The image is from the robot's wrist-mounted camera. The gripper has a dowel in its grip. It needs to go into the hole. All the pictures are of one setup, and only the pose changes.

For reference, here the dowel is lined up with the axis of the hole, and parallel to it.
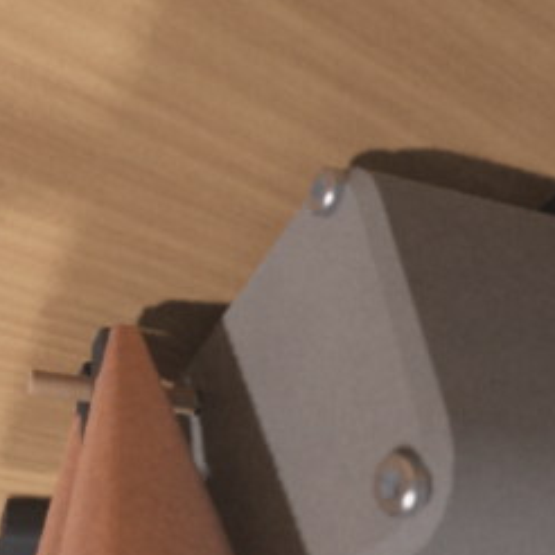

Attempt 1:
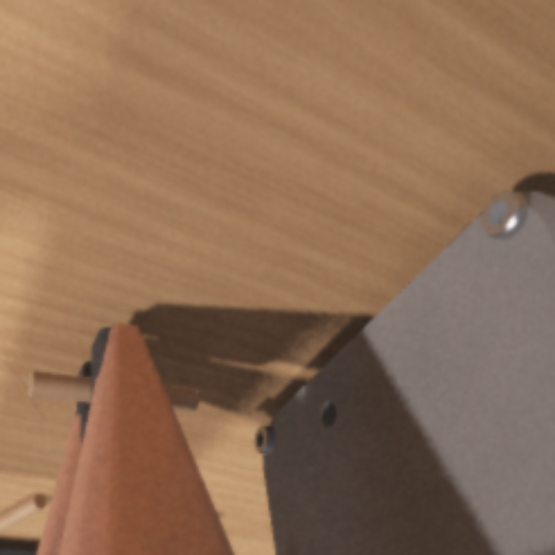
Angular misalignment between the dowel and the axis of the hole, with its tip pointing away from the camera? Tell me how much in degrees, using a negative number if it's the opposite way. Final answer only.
0
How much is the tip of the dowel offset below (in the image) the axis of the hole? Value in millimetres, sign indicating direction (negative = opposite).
0
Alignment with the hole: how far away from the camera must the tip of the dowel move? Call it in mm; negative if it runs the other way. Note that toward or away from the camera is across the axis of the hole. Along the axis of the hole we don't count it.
-4
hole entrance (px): x=328, y=414

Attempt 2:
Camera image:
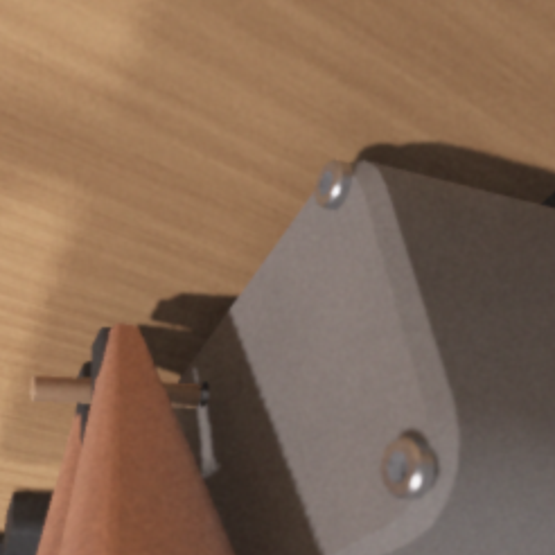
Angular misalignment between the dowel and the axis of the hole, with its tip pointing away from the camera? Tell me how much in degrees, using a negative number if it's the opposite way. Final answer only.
0
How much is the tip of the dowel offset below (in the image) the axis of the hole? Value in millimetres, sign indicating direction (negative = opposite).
0
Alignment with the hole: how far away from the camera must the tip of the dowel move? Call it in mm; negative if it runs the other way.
1
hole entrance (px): x=203, y=394

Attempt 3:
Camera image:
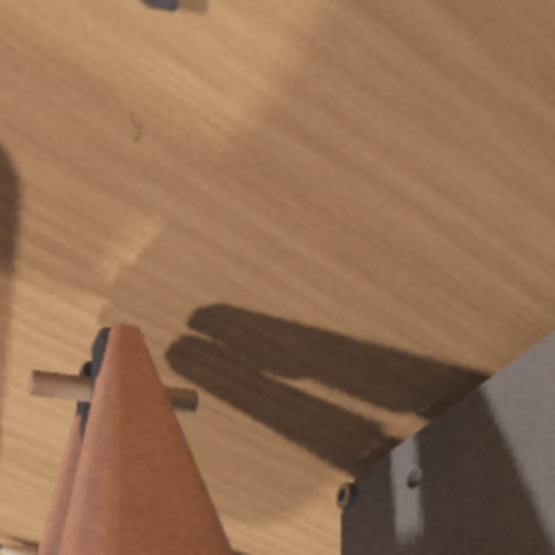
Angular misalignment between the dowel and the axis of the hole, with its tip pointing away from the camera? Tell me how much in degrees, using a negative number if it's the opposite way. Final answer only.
8
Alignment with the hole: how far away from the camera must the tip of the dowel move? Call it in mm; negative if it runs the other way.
3
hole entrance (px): x=413, y=477

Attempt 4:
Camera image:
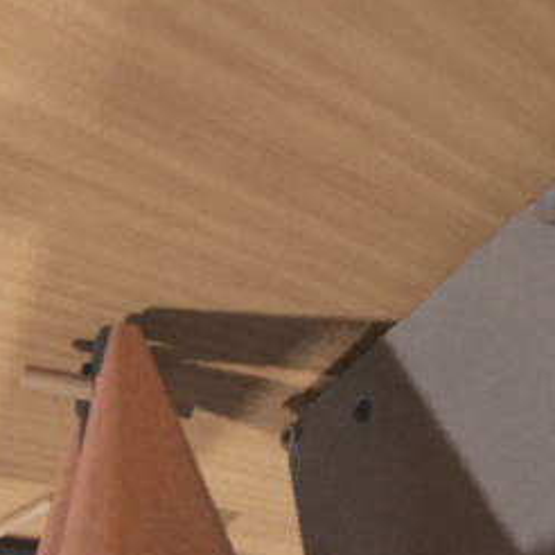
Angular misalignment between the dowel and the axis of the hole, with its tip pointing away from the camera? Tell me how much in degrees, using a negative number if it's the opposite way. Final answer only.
-12
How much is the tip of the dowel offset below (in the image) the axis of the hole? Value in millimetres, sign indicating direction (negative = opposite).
3
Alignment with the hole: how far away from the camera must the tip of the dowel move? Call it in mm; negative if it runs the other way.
-6
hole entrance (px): x=361, y=410

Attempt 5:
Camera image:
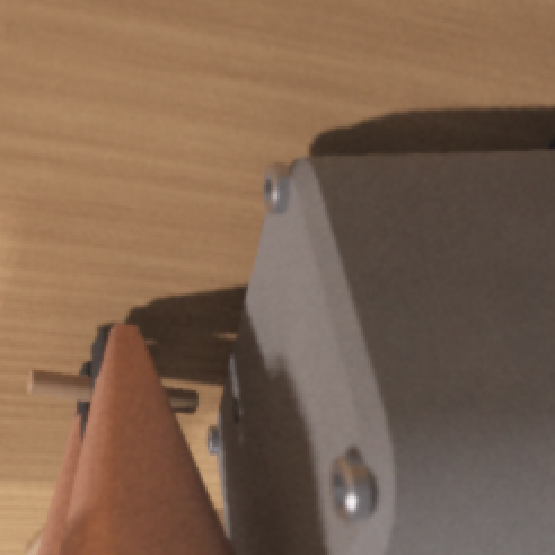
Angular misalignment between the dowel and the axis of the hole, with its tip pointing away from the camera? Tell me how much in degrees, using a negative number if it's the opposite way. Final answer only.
14
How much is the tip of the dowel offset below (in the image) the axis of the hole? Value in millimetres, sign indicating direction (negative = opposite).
-2
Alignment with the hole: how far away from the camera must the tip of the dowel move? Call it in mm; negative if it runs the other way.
-1
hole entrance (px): x=235, y=410

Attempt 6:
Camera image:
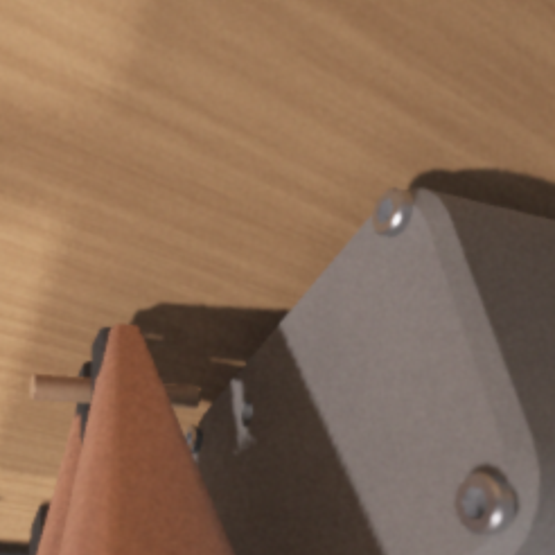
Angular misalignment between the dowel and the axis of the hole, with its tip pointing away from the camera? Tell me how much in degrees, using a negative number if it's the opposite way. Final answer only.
1
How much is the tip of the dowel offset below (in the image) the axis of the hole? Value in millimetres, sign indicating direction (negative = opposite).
-2
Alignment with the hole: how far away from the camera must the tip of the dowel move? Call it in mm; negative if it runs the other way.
-1
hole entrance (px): x=246, y=413

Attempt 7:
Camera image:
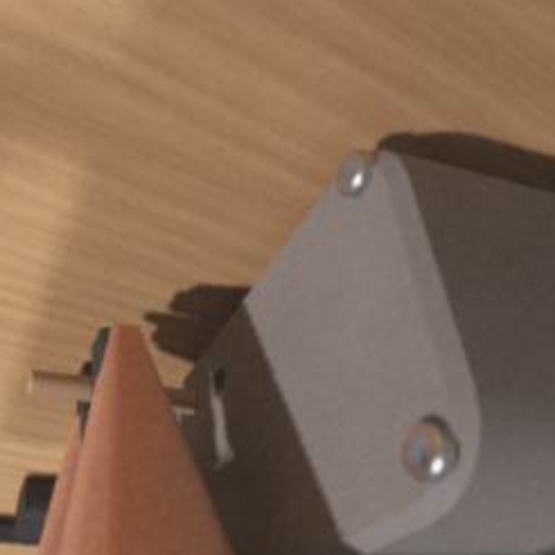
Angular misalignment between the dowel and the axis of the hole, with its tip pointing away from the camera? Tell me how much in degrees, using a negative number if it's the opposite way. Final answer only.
0
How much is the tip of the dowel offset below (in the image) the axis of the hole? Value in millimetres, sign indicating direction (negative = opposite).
4
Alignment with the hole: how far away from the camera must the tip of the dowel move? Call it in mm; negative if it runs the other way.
2
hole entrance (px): x=219, y=380
